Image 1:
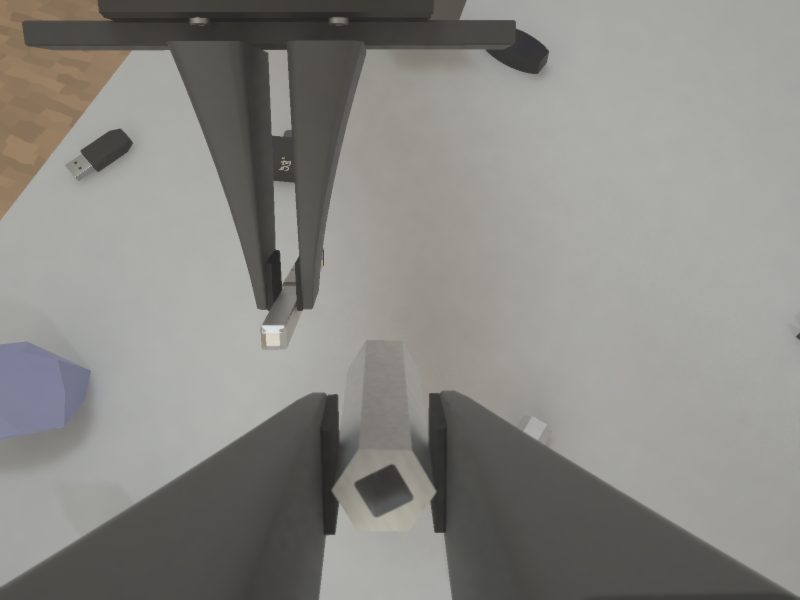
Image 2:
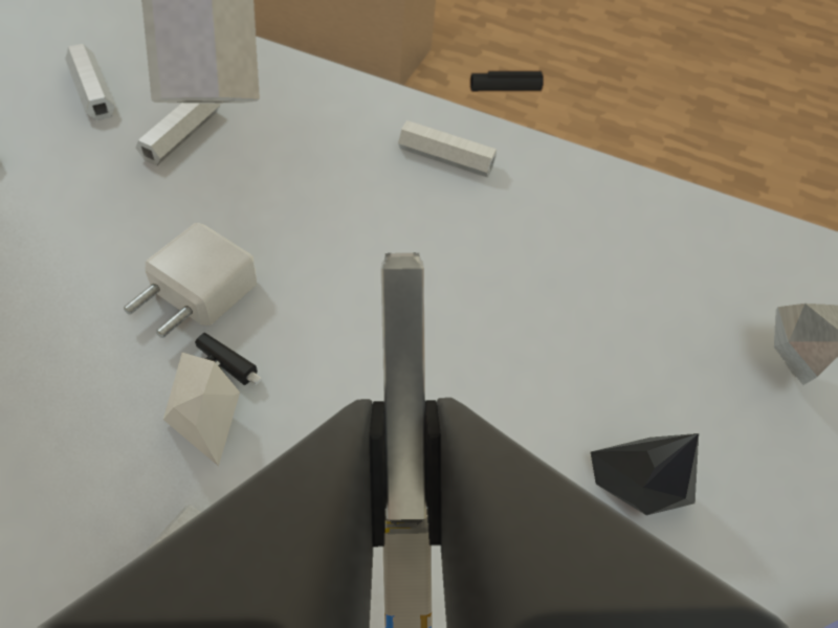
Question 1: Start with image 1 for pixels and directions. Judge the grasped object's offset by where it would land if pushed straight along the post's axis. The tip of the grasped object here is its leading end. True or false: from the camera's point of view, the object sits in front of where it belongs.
True

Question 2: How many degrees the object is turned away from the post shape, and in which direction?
28° counterclockwise

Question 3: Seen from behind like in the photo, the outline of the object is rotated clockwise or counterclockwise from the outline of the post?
counterclockwise

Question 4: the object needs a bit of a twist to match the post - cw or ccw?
cw

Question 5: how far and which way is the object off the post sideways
26.2 mm right

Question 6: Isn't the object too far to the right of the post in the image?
Yes

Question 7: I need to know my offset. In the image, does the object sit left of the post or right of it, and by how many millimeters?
Right of it, 26.2 mm
